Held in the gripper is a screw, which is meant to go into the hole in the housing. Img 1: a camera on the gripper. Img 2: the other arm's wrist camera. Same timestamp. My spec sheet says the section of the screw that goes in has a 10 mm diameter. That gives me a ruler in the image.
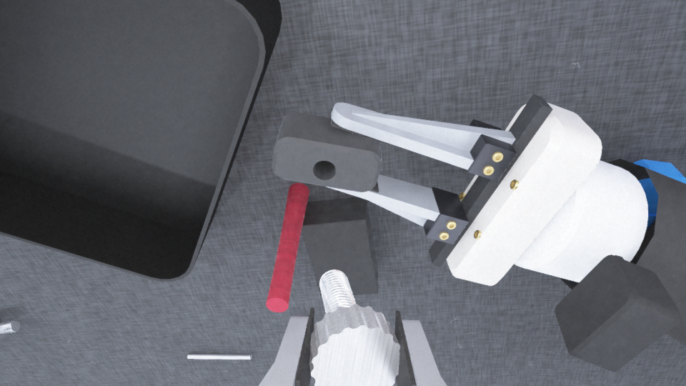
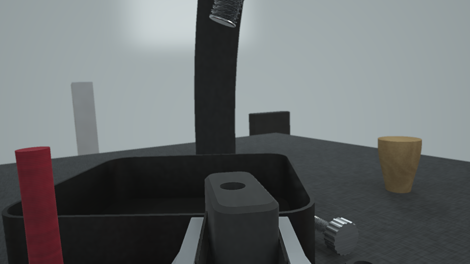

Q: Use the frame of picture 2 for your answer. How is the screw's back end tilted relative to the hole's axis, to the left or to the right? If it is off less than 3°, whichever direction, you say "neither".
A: Right

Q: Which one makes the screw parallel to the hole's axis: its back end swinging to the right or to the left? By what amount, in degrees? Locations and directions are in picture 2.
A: Left, 21°

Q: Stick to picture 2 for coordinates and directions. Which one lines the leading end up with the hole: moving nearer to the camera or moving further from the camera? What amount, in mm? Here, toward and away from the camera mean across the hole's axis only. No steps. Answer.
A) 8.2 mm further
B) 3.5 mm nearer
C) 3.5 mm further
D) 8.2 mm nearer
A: A

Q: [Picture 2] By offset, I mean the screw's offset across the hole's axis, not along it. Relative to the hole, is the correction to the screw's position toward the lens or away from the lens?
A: Away from the lens

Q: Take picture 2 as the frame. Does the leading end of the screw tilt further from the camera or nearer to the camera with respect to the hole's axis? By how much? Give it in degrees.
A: Further, 5°

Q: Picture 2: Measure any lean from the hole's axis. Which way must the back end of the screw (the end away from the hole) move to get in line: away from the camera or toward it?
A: Away from the camera
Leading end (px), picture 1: [333, 281]
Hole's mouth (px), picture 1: [324, 170]
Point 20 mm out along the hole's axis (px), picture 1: [321, 197]
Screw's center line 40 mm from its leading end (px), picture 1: [354, 356]
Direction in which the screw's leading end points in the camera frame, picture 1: [-0.16, -0.31, 0.94]
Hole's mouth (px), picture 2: [232, 185]
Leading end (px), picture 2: [222, 22]
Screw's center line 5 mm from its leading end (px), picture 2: [226, 8]
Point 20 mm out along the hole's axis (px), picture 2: [231, 136]
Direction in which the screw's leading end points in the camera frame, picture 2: [-0.34, 0.92, 0.18]
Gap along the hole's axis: 61.4 mm
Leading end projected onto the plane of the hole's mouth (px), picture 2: [226, 192]
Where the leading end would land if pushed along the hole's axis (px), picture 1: [339, 180]
